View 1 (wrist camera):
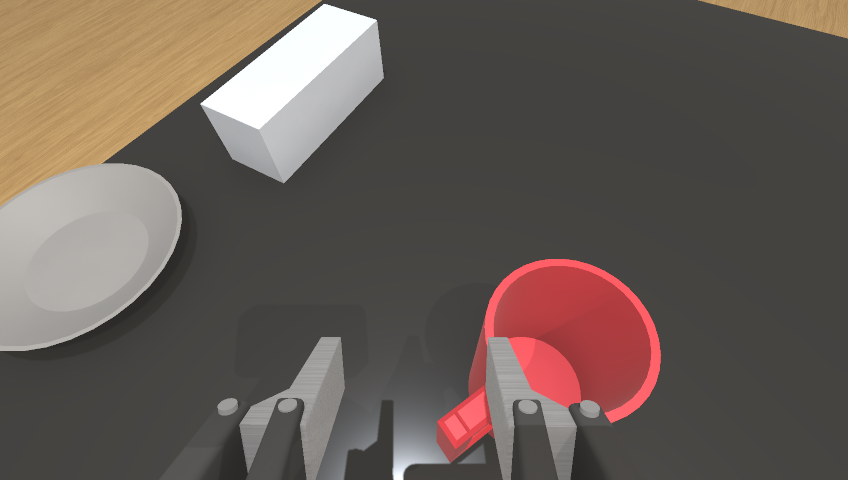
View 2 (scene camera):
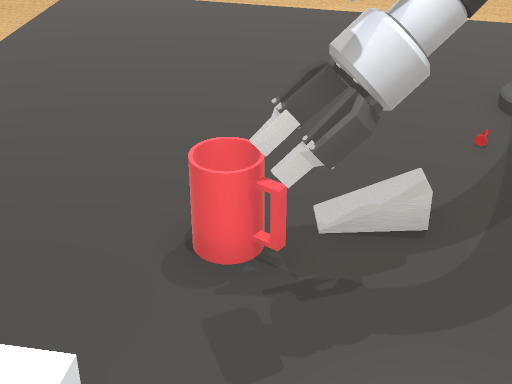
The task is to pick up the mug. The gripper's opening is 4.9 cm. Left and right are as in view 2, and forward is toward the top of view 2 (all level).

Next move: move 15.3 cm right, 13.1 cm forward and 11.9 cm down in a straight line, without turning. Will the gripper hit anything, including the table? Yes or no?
Yes
